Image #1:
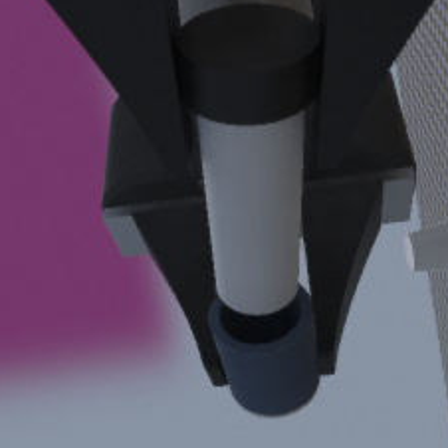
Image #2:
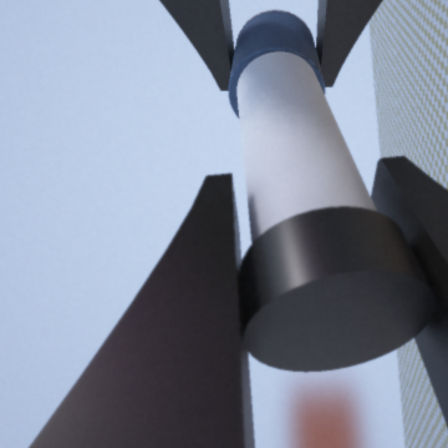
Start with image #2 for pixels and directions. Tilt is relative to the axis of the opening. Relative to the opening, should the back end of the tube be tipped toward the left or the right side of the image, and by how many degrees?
Toward the left side, 6 degrees
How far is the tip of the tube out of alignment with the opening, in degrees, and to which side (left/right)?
6 degrees, left
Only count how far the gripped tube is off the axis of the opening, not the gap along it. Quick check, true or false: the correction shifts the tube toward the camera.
False
